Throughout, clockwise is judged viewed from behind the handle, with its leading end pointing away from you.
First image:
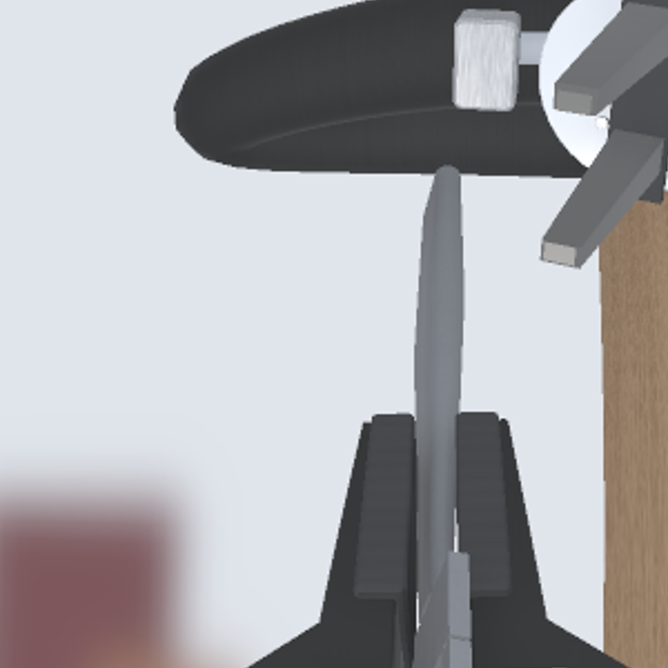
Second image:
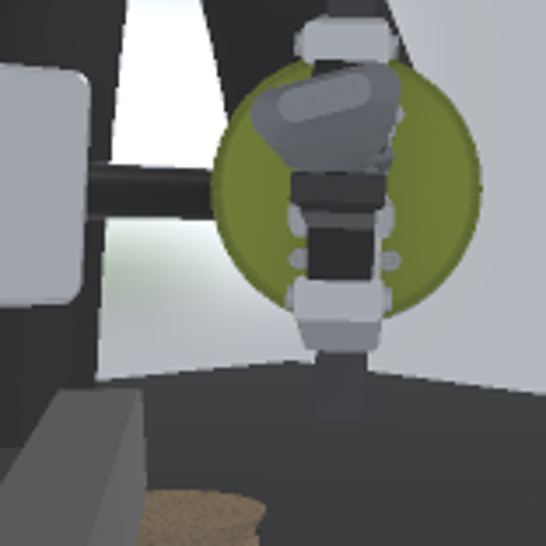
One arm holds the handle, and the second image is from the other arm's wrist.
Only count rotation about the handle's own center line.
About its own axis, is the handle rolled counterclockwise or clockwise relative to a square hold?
clockwise
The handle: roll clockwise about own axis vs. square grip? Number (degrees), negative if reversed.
+16
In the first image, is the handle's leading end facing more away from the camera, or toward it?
away
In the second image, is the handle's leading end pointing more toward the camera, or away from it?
toward
